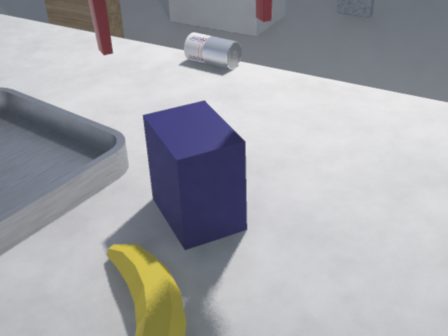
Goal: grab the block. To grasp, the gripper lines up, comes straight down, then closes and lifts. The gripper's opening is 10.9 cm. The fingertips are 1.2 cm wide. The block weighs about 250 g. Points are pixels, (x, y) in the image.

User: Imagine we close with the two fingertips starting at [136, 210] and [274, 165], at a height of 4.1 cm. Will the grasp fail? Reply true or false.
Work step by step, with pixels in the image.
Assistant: Way in: clear.
The fingers overlap it by 3.6 cm from their tips.
Width at the pads: 5.0 cm
Once gripped, the pads press on it head-on.
Weight: about 250 g
Center of mass: [195, 172], 2.5 cm horizontally from the middle of where it's gripped
The pads can hold that.
Answer: false
